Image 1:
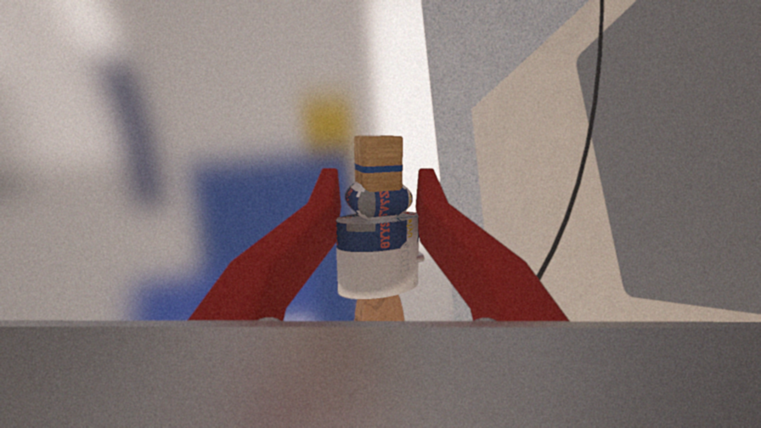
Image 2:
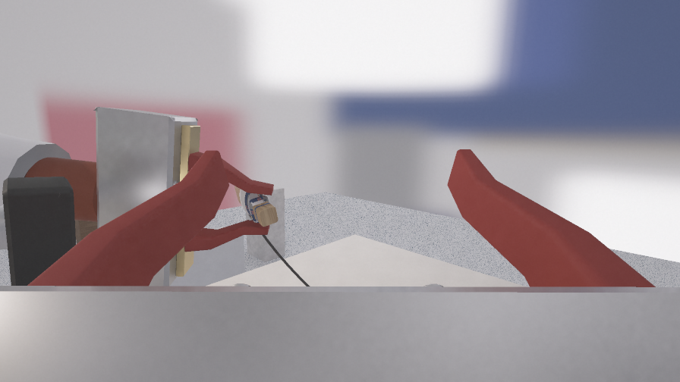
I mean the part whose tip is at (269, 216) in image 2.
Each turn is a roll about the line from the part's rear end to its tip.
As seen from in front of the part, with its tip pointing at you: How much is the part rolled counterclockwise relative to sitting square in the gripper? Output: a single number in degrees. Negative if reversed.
18

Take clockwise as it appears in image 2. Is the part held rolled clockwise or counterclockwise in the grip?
counterclockwise

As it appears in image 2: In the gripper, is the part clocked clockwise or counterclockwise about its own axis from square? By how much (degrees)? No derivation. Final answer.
counterclockwise, 18°
